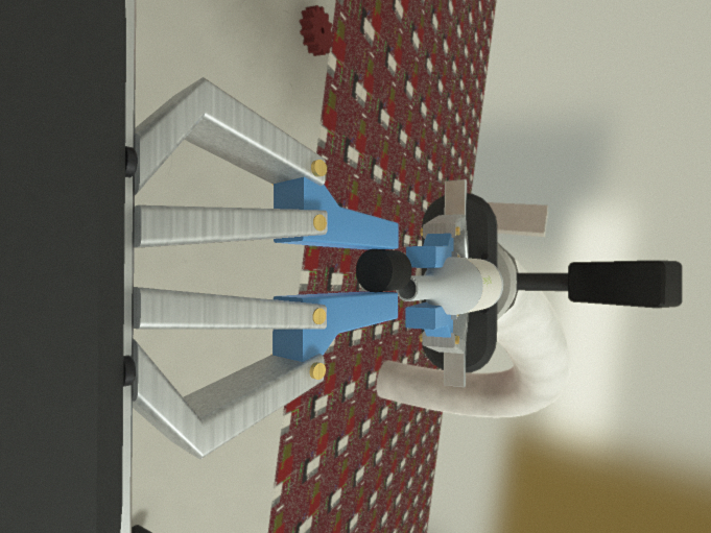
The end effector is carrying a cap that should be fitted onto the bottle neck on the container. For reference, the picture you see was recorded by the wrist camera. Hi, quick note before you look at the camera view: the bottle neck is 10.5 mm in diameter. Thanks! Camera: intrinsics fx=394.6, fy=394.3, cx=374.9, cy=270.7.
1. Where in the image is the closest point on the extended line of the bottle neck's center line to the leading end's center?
[395, 289]
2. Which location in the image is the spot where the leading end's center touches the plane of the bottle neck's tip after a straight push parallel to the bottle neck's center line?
[406, 270]
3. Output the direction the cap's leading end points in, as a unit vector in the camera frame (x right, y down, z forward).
[0.54, -0.01, 0.84]
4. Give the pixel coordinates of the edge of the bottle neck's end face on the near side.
[418, 288]
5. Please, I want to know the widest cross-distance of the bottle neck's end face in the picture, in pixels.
26 px
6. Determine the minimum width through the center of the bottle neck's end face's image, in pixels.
22 px
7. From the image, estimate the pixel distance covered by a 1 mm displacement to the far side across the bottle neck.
2.1
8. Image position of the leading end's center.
[394, 270]
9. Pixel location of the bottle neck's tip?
[406, 288]
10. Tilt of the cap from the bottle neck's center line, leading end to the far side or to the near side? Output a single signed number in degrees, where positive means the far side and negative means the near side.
+1
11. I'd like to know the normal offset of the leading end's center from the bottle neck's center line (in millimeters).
7.5 mm
